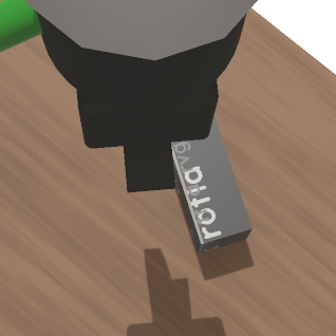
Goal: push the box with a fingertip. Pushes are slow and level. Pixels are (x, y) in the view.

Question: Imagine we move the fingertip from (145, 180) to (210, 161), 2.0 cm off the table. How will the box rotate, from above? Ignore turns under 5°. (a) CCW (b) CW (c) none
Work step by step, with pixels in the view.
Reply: In the view, it goes mostly right.
The center of mass is at (206, 186).
The push's line passes above the center of mass.
Pushing right, above the center of mass, turns it clockwise.
Answer: b
